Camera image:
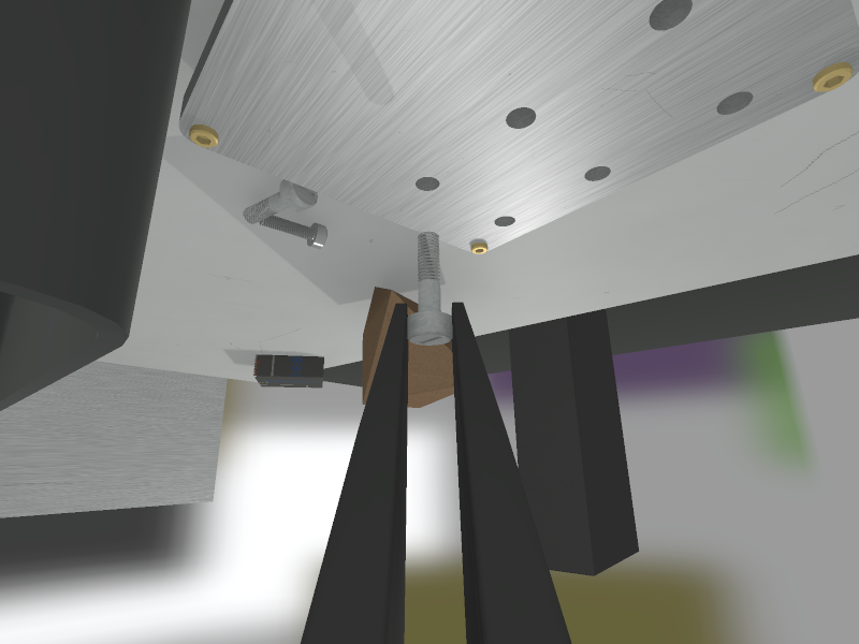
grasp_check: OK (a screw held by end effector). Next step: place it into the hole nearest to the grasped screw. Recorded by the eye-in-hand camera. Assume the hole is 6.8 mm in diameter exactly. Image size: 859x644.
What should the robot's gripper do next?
It's lined up and straight, so push it straight in.

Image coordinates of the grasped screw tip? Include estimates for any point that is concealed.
(428, 236)

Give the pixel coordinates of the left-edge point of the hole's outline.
(415, 184)

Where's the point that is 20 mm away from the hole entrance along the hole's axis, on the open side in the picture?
(428, 248)

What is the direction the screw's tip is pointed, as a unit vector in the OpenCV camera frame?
[-0.02, -0.95, 0.30]

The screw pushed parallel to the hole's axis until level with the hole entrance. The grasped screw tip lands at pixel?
(427, 184)
